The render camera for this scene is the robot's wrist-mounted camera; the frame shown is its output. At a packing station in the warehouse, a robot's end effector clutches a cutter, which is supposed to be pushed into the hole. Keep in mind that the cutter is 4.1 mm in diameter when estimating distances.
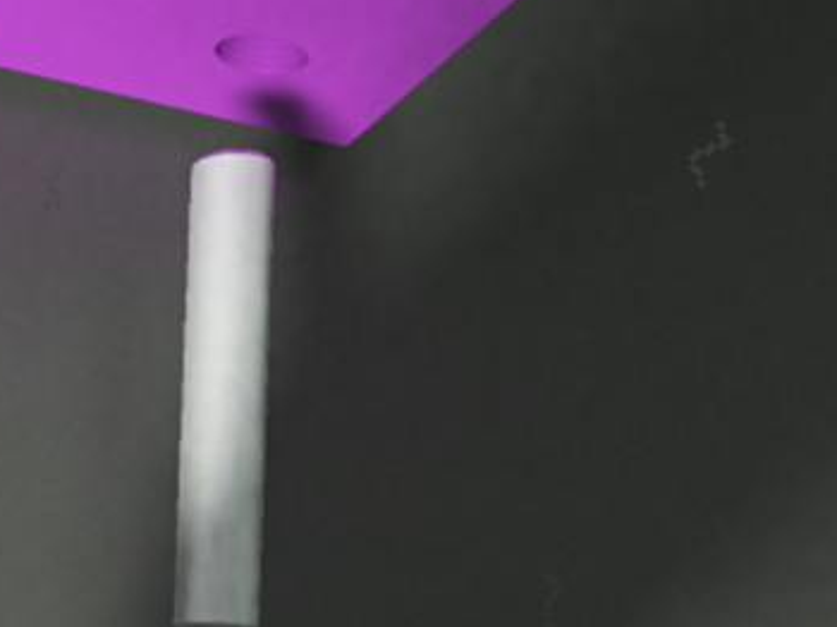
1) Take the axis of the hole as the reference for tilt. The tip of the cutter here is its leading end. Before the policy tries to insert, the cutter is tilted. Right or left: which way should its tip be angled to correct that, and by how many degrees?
Right, 10 degrees
